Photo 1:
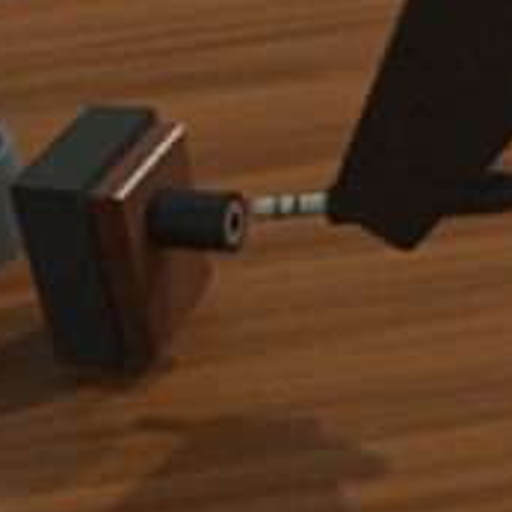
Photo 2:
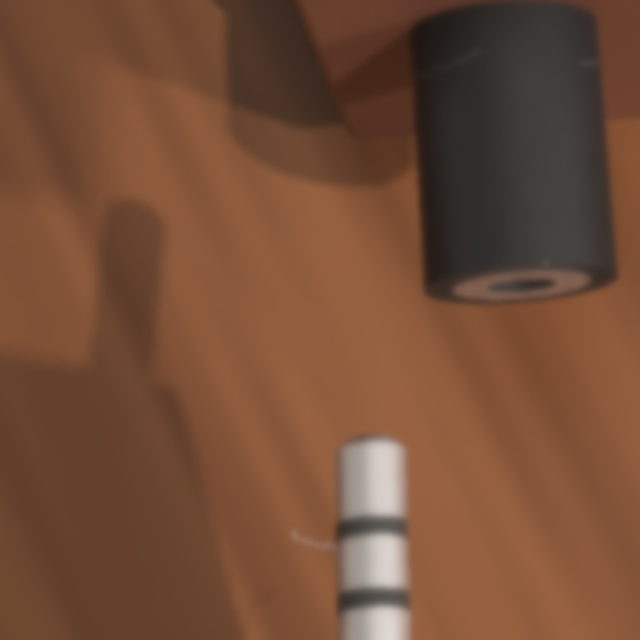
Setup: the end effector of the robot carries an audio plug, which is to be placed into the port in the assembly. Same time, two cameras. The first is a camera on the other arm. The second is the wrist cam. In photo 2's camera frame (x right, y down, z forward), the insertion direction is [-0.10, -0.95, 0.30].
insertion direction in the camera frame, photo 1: [-0.98, -0.04, 0.21]
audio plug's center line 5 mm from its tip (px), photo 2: (371, 539)
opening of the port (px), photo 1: (234, 222)
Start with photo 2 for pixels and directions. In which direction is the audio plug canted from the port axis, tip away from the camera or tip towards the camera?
away
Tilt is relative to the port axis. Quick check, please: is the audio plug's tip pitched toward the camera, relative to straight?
No
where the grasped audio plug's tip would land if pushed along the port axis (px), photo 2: (362, 269)
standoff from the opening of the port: 8.9 mm
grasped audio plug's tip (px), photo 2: (370, 441)
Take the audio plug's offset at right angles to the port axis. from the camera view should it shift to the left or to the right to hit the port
to the right
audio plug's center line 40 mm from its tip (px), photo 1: (485, 192)
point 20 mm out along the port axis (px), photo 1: (341, 230)
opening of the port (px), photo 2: (521, 284)
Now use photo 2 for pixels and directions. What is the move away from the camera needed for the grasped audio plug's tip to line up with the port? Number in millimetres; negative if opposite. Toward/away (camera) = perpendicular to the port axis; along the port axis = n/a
7.5
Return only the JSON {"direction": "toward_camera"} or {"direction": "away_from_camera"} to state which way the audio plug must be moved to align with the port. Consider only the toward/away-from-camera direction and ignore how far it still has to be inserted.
{"direction": "away_from_camera"}
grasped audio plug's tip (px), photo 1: (256, 210)
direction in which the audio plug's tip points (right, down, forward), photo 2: [-0.09, -0.89, 0.44]
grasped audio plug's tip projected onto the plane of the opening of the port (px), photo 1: (208, 206)
